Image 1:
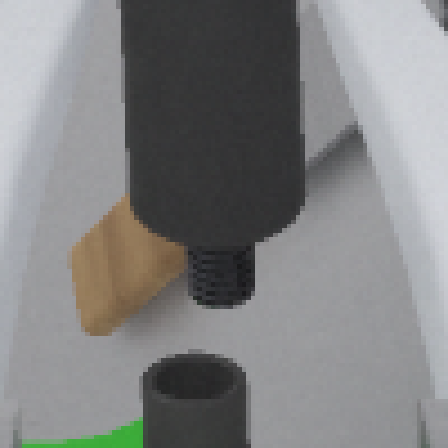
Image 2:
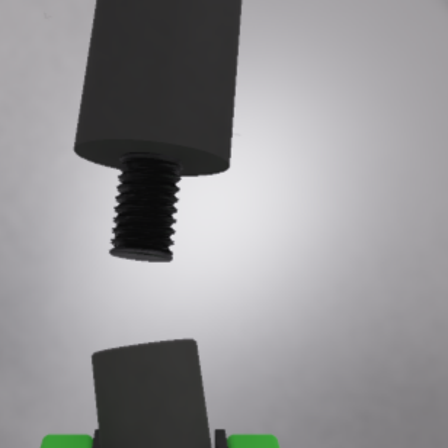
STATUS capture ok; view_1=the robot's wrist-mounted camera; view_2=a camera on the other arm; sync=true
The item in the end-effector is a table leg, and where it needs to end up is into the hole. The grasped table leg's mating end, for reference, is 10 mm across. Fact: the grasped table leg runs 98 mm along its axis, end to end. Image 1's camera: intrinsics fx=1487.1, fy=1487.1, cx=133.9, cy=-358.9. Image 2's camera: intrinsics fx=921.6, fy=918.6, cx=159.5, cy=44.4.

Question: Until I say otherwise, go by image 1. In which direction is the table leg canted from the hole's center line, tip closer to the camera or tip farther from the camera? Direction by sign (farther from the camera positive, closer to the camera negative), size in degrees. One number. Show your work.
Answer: If it were straight, the table leg would be seen about 66° from end-on
It's seen about 52° from end-on
Its back end leans 66 - 52 = 14° closer to the camera, so its tip points farther from the camera
So: 14

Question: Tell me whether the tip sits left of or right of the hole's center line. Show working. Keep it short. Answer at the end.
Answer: Tip at (221, 287), hole at (194, 376)
Gap along the axis ≈ 12.6 mm
Pushed straight in, it lands at (224, 378)
Its miss has a component of 30.5 px right
Scale that way ≈ 7.2 px/mm
Offset = 30.5 / 7.2 = 4.2 mm
So: right
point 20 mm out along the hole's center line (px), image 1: (188, 233)
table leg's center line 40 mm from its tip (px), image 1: (209, 26)
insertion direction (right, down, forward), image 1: [0.04, 1.00, 0.01]
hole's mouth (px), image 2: (143, 346)
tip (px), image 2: (140, 257)
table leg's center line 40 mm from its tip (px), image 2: (168, 8)
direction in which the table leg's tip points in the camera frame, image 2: [-0.11, 0.94, -0.33]
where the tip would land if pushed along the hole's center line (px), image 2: (151, 346)

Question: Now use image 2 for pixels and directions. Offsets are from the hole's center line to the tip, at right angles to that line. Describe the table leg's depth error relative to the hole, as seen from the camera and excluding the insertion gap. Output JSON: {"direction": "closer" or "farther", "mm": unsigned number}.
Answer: {"direction": "farther", "mm": 4.2}

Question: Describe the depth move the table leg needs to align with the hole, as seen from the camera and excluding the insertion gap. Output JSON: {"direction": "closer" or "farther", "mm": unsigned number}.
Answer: {"direction": "closer", "mm": 4.2}
